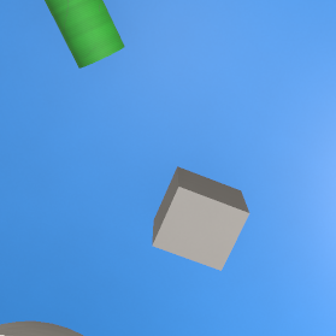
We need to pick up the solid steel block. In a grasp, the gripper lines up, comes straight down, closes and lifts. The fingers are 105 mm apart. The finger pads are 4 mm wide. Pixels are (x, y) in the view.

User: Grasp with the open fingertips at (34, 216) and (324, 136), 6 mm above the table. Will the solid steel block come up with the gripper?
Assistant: No
